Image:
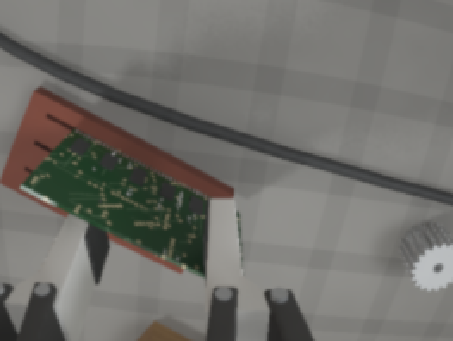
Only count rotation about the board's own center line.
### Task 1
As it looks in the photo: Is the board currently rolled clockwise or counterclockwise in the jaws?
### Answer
clockwise

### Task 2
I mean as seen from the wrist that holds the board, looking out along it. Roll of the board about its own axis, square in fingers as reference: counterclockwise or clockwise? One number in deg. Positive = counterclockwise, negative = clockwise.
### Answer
-30
